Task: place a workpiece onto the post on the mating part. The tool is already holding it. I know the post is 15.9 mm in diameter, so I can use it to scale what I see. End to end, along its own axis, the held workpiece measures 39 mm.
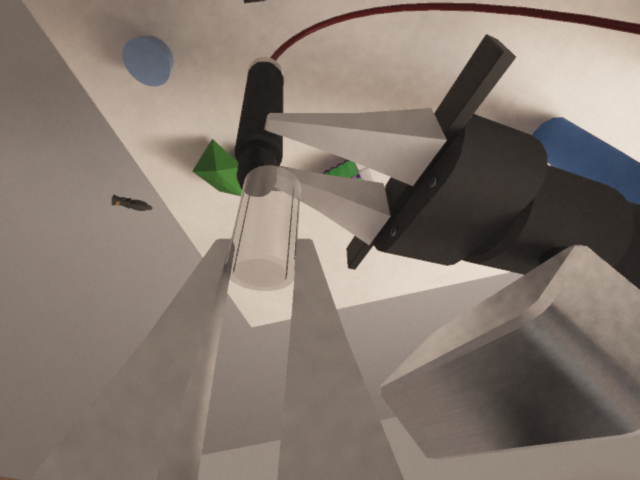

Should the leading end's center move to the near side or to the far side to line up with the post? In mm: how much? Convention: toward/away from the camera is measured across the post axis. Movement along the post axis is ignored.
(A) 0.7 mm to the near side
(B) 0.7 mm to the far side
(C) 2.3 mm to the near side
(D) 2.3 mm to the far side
D

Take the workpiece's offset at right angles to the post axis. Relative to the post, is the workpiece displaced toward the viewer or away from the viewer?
Toward the viewer

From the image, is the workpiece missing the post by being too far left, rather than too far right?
No

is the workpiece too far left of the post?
no

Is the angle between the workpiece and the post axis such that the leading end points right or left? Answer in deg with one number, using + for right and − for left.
+4
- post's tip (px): (256,185)
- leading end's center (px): (272,187)
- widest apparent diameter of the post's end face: 32 px
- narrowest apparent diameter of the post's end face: 24 px
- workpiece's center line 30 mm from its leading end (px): (263,250)
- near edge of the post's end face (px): (256,173)
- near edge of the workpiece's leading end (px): (275,165)
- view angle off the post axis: 42°
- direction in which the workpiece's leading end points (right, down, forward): [0.00, -0.79, 0.62]
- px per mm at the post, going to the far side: 1.9
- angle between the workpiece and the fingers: 0°
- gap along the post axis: 2.7 mm
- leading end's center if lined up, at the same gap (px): (255,190)
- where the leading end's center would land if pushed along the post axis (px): (273,182)
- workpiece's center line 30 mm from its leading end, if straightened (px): (270,250)
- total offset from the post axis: 6.8 mm
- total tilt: 4°
